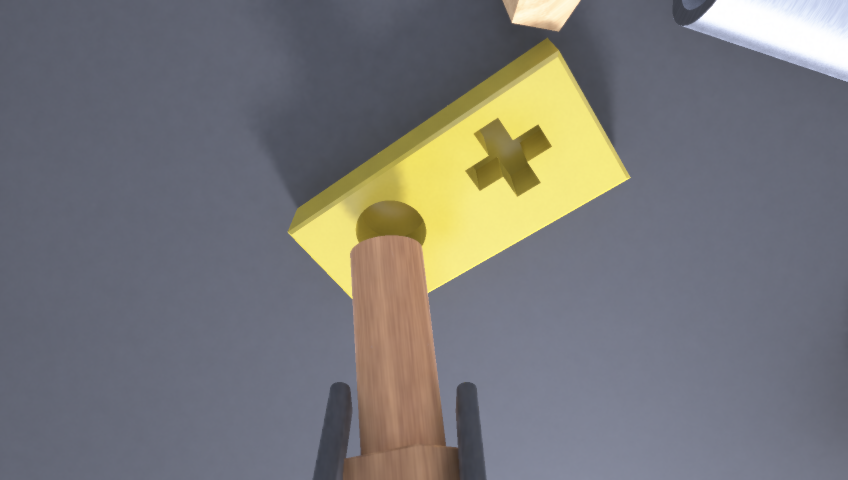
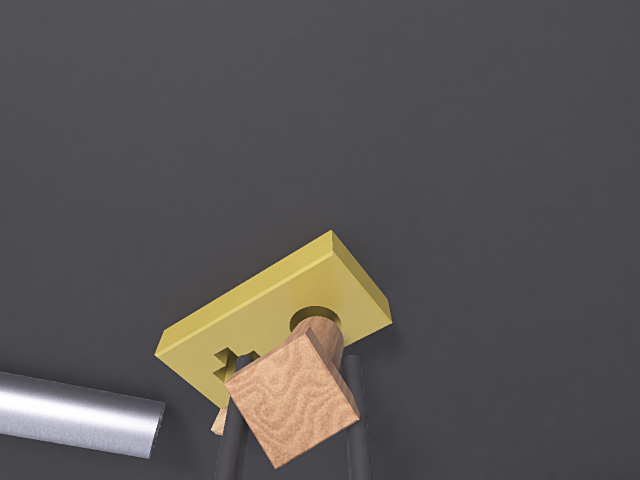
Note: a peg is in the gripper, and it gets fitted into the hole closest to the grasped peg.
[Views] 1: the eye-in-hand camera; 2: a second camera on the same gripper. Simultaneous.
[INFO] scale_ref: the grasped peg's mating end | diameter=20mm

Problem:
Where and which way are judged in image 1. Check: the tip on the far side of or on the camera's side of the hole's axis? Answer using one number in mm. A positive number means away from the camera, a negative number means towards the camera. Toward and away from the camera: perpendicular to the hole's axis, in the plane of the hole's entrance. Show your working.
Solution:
Image 1: tip at (386, 252), hole at (391, 231)
Image 2: tip at (317, 342), hole at (315, 326)
Let g be the gap along the axis, d the offset away from image 1's camera, and s the offset to the right in image 1
s ≈ -0.7 mm
In image 1 it looks 5.9 mm out along the axis: 0.51 g + 0.86 d = 5.9
In image 2 it looks 6.2 mm out along the axis: 0.67 g - 0.73 d - 0.09 s = 6.2
Solving: g = 10.1 mm, d = 0.9 mm
Answer: 0.9
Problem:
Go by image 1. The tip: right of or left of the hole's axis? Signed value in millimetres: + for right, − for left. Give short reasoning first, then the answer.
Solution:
Tip at (386, 252), hole at (391, 231)
Gap along the axis ≈ 10.0 mm
Pushed straight in, it lands at (388, 234)
Its miss has a component of 2.3 px left
Scale that way ≈ 3.44 px/mm
Offset = 2.3 / 3.44 = 0.7 mm
Answer: -0.7
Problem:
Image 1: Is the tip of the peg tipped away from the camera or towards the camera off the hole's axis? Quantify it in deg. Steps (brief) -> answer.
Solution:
If it were straight, the peg would be seen about 33° from end-on
It's seen about 64° from end-on
Its tail end leans 64 - 33 = 31° away from the camera, so its tip points towards the camera
Answer: 31° towards
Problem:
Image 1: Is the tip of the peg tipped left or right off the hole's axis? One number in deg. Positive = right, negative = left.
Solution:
-10
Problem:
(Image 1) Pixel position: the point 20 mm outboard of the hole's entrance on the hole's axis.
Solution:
(387, 270)
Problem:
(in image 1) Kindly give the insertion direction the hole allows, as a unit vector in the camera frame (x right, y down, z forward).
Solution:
[0.00, -0.52, 0.85]
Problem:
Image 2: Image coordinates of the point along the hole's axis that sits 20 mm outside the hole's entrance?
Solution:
(315, 364)
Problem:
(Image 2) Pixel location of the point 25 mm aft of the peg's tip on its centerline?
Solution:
(309, 360)
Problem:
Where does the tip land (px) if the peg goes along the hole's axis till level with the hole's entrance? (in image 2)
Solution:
(317, 324)
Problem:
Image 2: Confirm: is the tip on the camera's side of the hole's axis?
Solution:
yes
